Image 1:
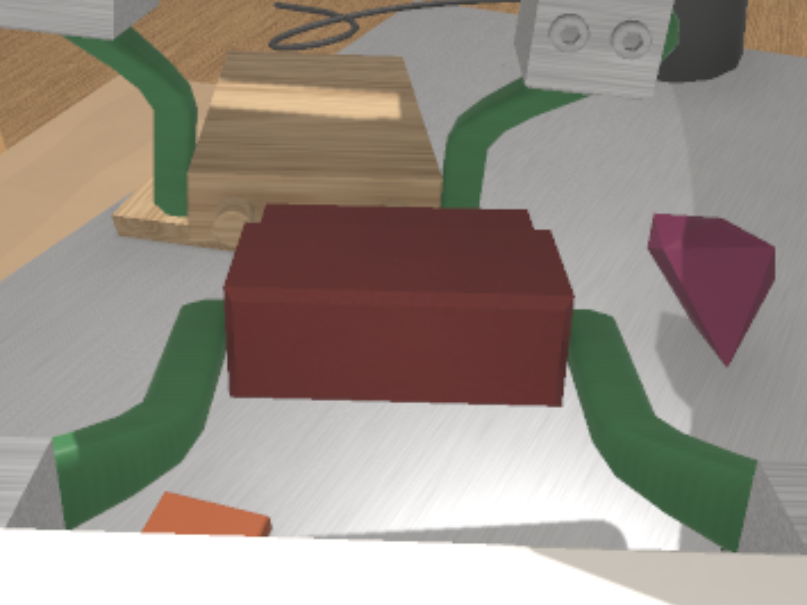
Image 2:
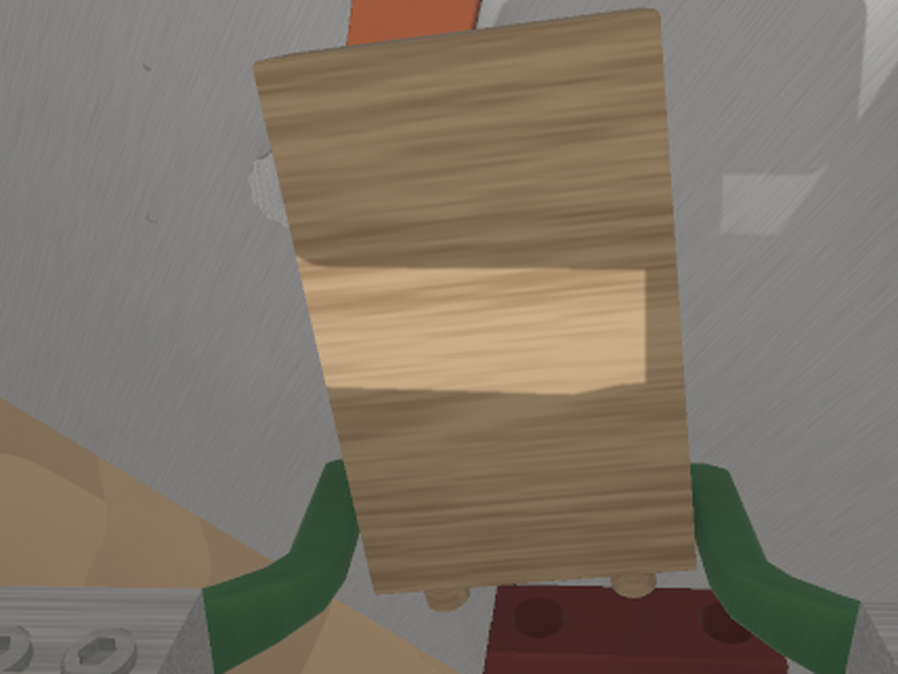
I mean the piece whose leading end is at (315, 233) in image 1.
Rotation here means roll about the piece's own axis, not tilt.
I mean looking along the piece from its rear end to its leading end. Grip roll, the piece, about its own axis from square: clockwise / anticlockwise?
Clockwise
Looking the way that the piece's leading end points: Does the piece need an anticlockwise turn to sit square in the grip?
Yes
